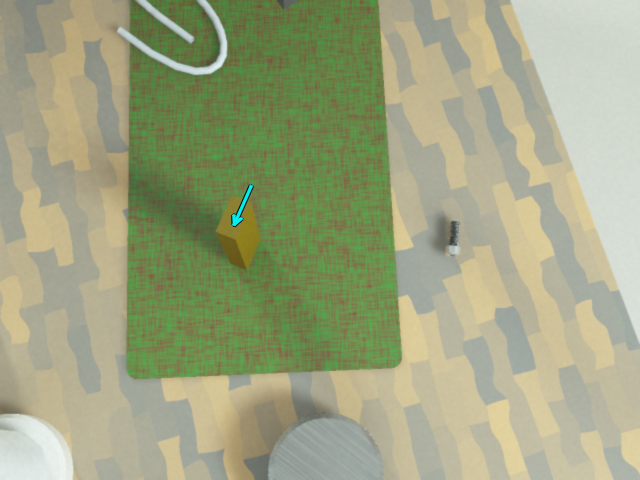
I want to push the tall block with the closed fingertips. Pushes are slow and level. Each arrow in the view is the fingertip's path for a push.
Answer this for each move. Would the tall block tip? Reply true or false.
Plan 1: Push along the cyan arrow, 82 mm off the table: true
